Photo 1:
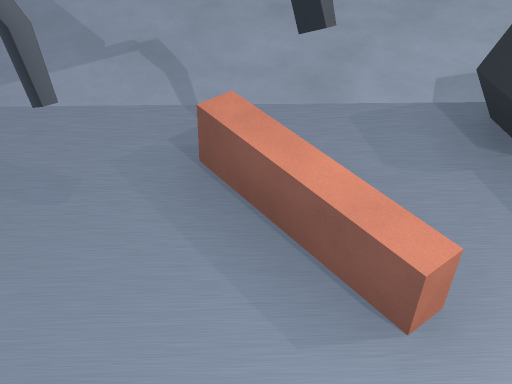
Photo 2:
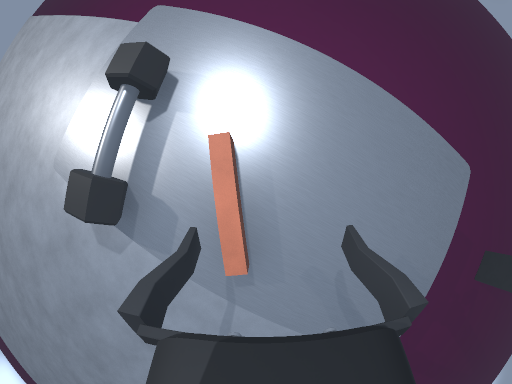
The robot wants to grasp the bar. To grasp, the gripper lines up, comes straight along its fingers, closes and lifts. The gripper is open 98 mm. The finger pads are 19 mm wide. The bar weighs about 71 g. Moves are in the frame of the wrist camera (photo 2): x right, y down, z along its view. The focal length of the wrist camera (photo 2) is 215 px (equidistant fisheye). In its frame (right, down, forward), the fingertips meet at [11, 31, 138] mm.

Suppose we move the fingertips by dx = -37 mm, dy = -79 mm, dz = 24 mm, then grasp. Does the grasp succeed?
No.

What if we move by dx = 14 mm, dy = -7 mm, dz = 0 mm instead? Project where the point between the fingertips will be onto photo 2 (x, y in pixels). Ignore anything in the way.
[294, 227]

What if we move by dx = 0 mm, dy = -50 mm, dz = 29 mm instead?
[270, 167]
